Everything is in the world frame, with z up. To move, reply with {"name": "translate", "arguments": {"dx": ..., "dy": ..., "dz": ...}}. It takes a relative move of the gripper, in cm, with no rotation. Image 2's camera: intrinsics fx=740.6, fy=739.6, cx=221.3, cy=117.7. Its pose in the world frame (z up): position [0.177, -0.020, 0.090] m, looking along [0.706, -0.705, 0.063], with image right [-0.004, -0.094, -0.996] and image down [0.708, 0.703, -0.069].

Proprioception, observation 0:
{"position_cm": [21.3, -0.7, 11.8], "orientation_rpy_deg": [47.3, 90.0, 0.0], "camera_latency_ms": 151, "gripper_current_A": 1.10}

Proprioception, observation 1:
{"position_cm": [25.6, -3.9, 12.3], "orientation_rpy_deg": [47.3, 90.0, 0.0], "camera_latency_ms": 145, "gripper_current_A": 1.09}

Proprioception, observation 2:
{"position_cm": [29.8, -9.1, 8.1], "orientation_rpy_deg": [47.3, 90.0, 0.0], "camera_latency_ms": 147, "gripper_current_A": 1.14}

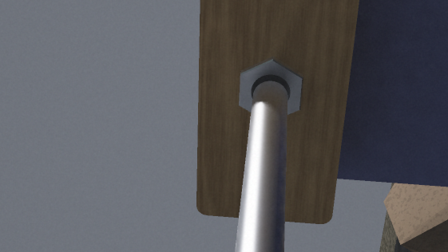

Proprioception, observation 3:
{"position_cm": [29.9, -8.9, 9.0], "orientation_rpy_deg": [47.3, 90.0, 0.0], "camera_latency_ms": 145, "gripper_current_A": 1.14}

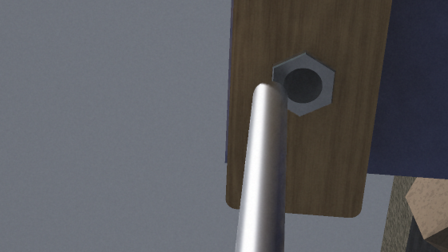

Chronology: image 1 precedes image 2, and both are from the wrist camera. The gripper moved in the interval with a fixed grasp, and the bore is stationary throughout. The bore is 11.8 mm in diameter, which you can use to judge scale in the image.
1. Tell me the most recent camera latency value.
145 ms
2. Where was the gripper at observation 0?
[21.3, -0.7, 11.8]
